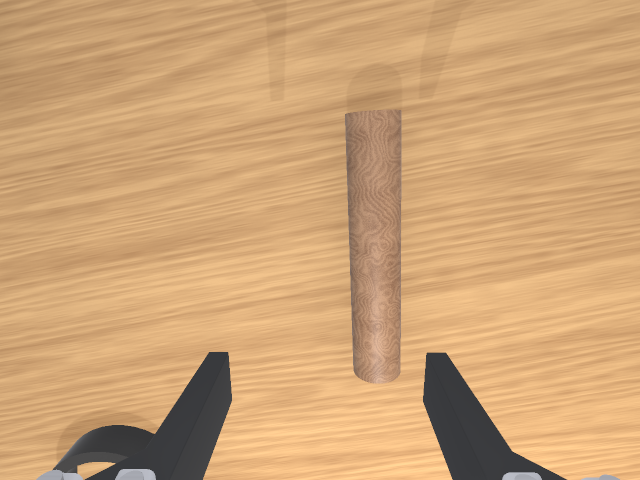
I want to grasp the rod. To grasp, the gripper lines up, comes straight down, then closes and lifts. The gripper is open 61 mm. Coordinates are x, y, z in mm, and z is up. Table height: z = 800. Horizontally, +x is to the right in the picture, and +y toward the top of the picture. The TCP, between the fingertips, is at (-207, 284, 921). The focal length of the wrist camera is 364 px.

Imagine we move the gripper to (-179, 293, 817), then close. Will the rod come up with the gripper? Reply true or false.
true

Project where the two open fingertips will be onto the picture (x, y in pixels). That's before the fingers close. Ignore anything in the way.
(322, 254) and (427, 254)

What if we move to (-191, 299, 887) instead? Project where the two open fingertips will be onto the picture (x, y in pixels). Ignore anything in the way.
(291, 291) and (446, 291)
